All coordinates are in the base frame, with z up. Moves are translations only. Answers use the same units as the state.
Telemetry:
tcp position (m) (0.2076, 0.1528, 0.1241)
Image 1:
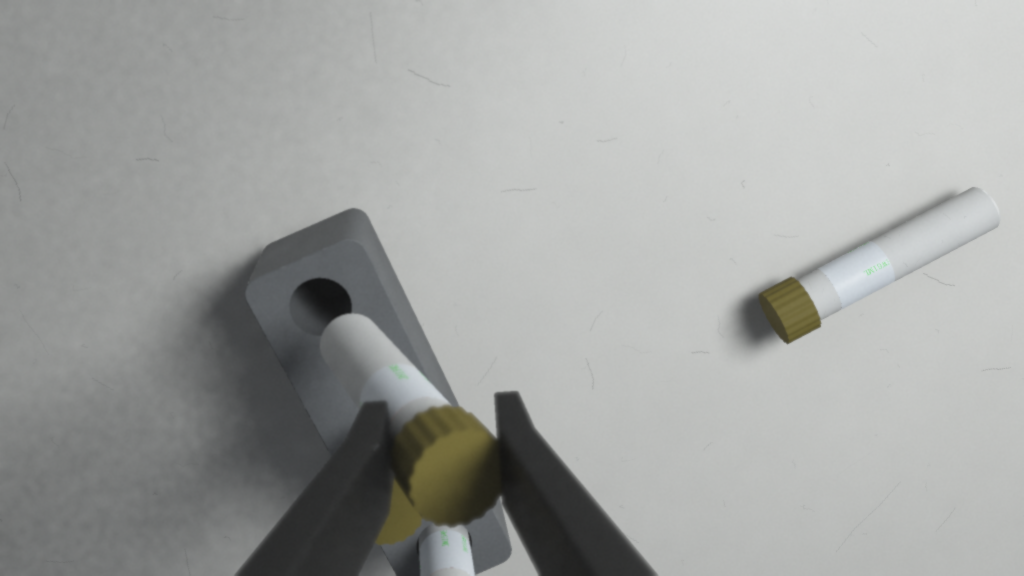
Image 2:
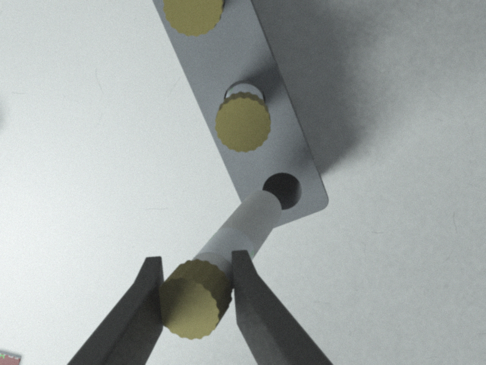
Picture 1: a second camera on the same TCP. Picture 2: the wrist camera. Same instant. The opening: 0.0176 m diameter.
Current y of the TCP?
0.1528 m
